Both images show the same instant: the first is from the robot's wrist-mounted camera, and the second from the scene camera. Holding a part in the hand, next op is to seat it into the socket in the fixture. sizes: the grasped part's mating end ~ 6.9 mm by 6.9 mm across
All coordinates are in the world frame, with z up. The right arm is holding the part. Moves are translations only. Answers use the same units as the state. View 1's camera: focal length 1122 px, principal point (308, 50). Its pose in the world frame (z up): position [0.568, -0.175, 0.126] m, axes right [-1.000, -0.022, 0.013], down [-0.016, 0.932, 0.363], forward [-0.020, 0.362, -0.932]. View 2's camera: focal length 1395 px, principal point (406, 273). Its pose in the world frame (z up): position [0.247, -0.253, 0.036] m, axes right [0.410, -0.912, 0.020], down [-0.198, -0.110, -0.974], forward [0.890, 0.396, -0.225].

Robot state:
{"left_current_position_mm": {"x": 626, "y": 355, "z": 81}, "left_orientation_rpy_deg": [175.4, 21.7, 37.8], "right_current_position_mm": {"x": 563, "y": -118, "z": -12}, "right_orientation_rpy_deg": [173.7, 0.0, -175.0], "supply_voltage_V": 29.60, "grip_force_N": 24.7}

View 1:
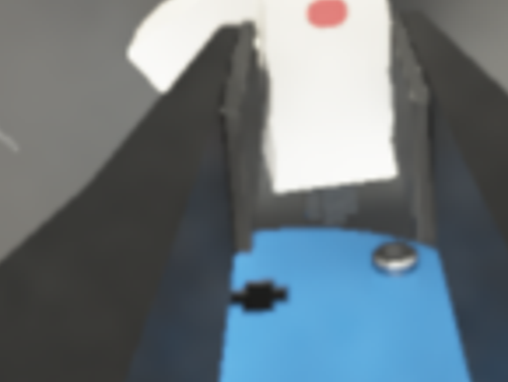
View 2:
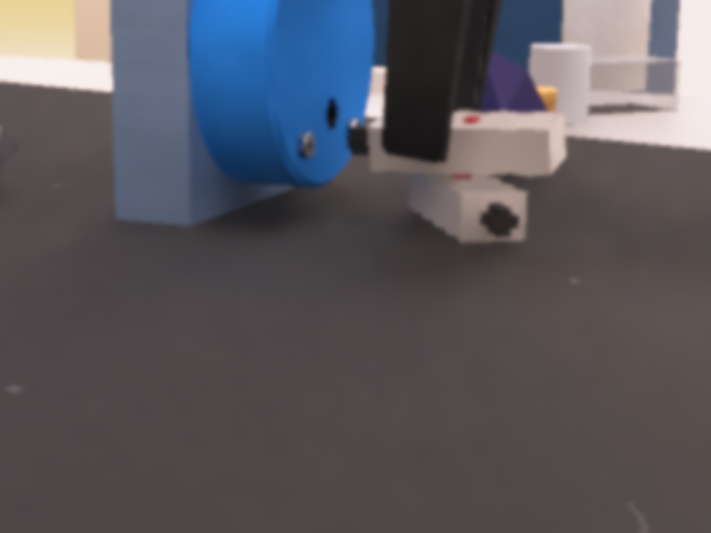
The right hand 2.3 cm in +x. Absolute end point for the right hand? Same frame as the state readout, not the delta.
{"x": 586, "y": -118, "z": -12}
